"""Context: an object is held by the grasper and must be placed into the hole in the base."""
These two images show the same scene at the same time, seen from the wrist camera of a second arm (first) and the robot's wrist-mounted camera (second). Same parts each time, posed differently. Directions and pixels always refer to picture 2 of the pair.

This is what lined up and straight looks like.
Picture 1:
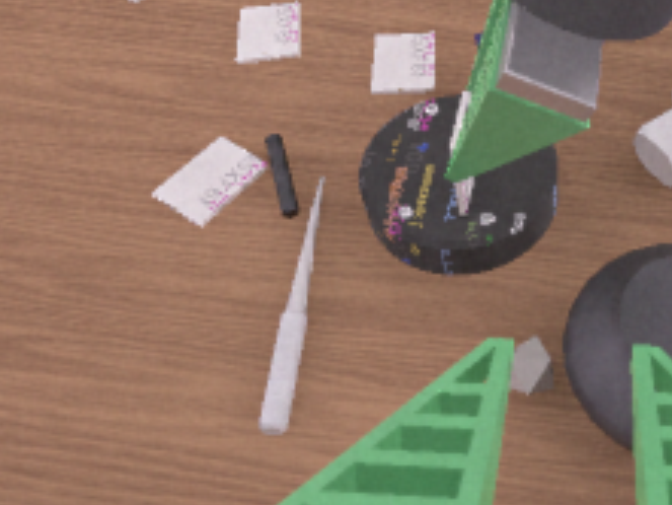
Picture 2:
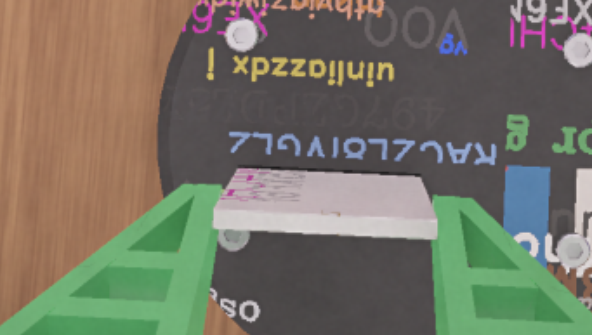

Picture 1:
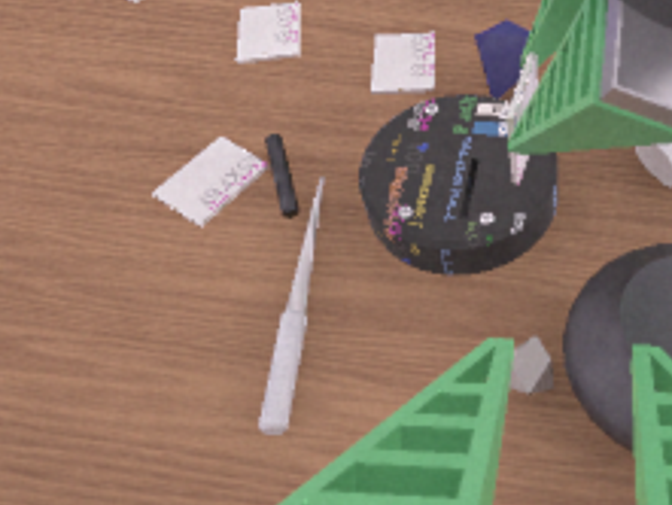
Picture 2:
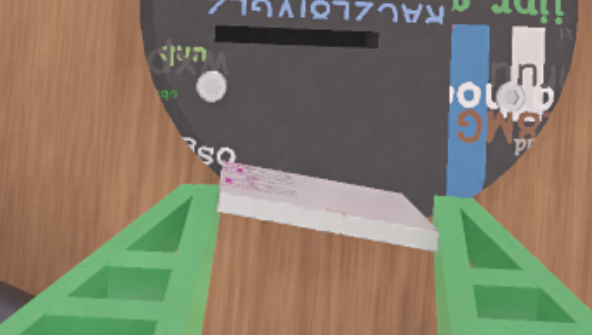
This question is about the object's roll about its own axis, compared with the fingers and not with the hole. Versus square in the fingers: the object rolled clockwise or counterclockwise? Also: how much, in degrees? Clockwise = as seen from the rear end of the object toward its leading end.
Clockwise, 8.2°

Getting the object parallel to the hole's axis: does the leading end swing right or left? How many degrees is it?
Left, 3.8°

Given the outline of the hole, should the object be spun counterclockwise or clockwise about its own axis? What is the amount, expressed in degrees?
Counterclockwise, 8.4°

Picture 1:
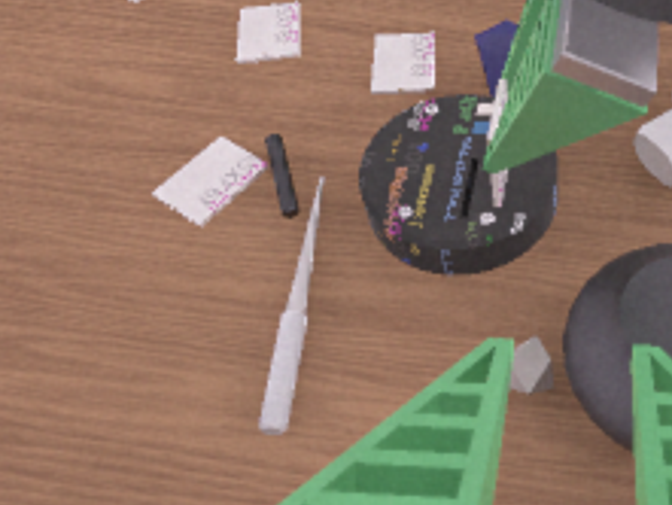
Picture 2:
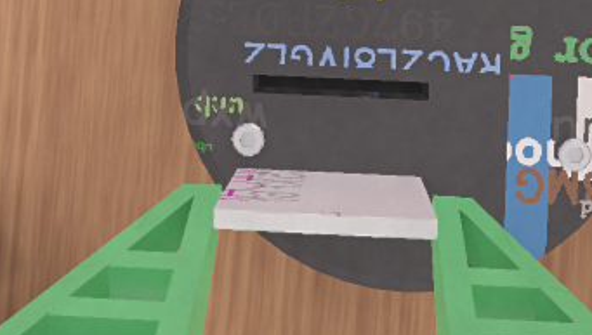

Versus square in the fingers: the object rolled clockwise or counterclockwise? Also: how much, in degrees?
0.0°

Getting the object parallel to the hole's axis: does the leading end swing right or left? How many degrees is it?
0.0°

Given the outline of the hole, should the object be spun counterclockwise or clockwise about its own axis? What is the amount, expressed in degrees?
0.0°
